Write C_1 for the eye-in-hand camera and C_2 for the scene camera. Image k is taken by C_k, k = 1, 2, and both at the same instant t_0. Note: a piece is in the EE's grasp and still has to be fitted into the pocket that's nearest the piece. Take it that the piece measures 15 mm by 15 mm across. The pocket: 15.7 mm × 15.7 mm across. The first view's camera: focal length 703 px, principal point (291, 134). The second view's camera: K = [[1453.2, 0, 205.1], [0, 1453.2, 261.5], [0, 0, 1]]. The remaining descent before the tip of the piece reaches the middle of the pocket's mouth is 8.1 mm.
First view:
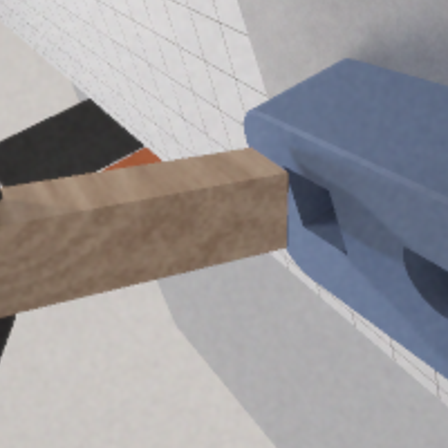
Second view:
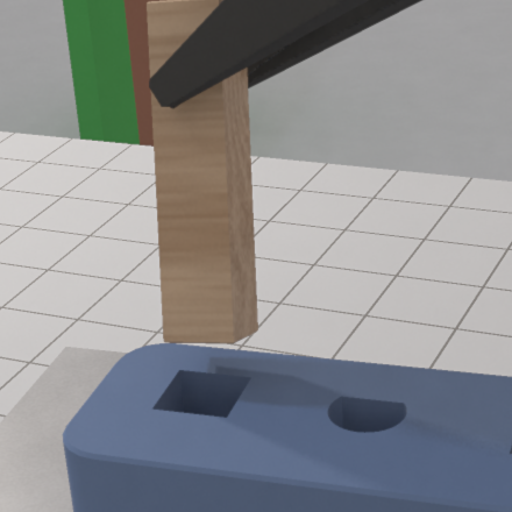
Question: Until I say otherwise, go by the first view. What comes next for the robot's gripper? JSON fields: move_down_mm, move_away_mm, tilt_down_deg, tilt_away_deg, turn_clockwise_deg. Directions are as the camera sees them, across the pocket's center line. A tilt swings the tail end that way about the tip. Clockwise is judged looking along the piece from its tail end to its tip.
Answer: {"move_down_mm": 6.9, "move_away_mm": 4.6, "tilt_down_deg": 18, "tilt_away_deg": 7, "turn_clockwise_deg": 0}
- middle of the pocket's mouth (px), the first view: (315, 209)
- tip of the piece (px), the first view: (270, 195)
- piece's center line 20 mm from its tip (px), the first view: (169, 216)
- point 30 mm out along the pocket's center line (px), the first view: (187, 292)
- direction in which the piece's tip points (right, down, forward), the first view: [0.88, -0.14, 0.46]
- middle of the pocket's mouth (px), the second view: (202, 393)
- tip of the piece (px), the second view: (211, 337)
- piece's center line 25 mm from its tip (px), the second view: (205, 214)
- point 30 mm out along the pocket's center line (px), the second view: (189, 258)
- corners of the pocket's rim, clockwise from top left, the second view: (179, 369), (251, 377), (226, 417), (151, 409)
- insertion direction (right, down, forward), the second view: [0.08, 0.90, 0.43]
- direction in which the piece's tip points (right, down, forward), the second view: [0.05, 0.99, 0.11]
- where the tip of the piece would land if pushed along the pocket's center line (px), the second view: (214, 372)
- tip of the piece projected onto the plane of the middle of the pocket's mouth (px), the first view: (303, 175)

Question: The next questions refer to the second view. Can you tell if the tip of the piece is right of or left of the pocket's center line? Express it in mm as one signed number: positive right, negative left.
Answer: +2.9
